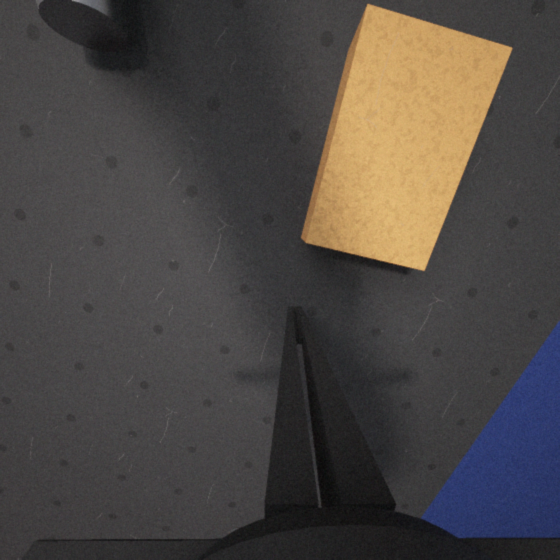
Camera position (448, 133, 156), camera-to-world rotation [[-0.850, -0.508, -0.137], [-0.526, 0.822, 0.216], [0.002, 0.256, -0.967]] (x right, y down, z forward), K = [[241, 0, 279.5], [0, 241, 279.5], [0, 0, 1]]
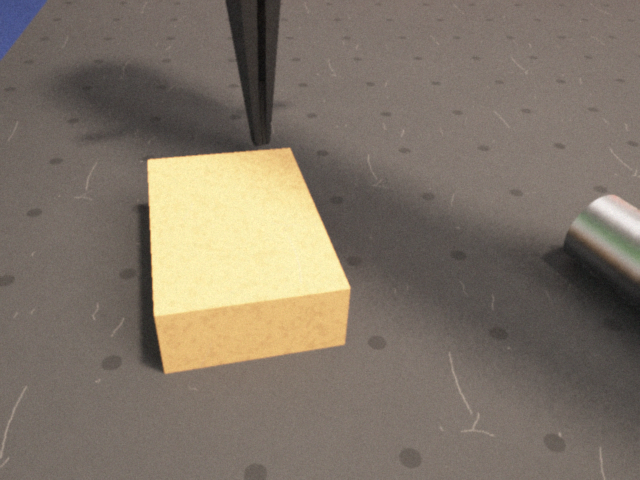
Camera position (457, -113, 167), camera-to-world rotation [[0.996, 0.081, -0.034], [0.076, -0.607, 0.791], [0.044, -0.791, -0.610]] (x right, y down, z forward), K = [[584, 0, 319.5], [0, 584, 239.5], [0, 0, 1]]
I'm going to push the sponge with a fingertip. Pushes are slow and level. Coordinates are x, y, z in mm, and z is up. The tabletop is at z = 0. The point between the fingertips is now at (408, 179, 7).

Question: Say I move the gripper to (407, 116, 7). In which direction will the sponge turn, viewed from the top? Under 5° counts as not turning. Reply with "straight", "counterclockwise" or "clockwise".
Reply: straight
